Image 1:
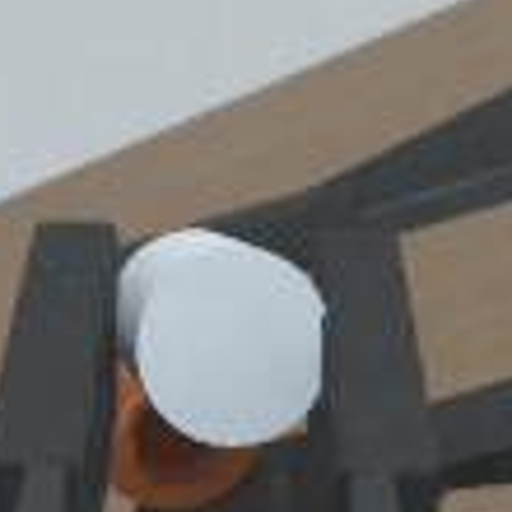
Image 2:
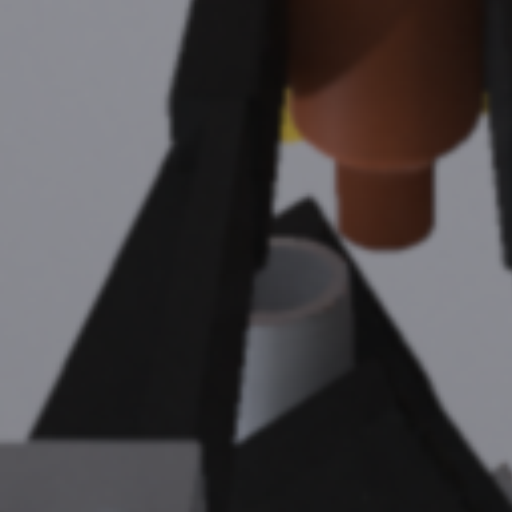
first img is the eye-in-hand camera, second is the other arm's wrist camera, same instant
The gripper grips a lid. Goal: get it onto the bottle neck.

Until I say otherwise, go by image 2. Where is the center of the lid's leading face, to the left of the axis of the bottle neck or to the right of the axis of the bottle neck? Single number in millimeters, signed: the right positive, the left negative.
-14
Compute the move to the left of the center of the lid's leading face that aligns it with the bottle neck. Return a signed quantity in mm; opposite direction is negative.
-14
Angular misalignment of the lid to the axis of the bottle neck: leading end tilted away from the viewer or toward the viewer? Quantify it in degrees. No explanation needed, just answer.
6° away
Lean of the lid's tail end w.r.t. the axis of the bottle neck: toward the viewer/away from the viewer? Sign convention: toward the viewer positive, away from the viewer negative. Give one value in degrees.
6
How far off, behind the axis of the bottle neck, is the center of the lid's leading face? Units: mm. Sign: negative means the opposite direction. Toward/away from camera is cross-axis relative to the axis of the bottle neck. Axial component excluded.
-5
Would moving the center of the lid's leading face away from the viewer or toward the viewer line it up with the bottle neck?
away
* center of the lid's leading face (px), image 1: [191, 313]
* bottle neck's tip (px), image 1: [176, 440]
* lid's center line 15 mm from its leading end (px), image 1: [214, 331]
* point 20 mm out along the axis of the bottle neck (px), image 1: [184, 480]
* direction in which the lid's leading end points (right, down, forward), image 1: [-0.18, 0.03, 0.98]
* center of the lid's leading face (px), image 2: [273, 278]
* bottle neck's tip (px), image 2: [385, 222]
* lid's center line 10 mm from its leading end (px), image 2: [276, 355]
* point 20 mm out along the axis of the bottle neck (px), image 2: [385, 360]
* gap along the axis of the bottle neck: 4 mm
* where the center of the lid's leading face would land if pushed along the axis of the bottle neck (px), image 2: [272, 251]
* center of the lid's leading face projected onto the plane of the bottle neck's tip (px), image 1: [190, 310]
